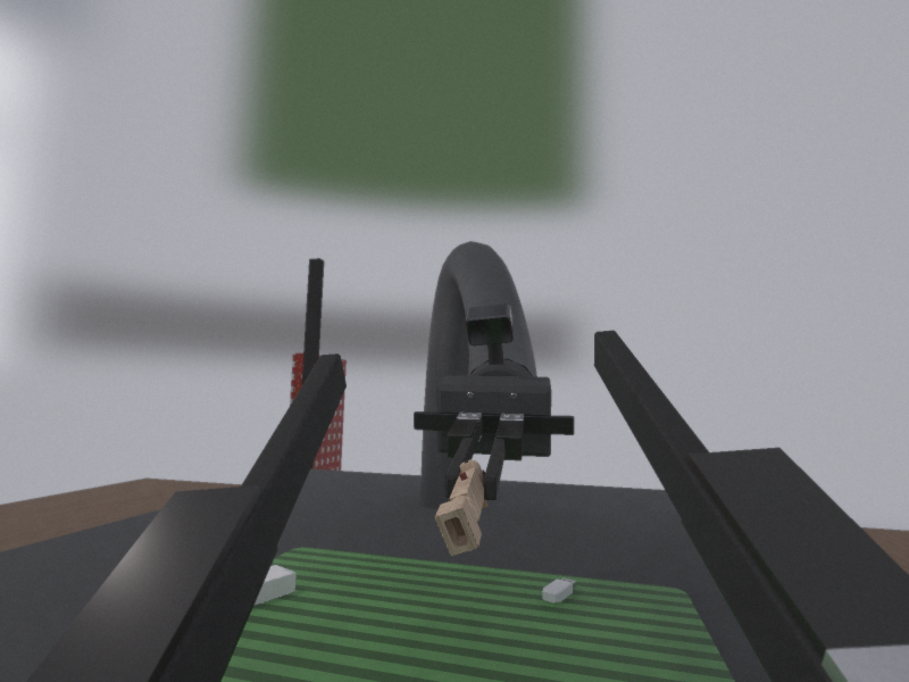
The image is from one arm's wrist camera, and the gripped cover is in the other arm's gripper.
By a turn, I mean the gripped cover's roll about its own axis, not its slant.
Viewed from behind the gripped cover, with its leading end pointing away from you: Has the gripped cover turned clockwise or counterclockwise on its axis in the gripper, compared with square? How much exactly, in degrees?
21.9° clockwise

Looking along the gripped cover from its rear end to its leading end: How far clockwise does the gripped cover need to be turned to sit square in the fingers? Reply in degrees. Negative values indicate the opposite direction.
-21.9

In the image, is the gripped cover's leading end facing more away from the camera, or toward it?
toward

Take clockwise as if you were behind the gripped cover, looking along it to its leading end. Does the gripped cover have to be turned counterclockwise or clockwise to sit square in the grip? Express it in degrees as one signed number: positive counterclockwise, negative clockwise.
21.9
